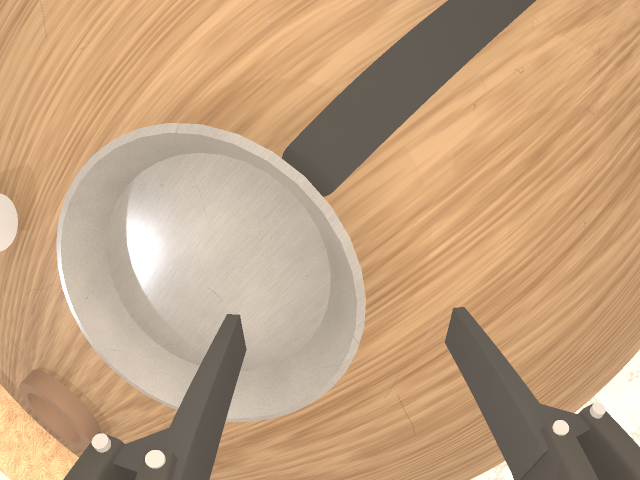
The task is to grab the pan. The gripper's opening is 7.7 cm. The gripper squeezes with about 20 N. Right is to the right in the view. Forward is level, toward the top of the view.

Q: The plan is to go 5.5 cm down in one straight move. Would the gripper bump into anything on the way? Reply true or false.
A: true
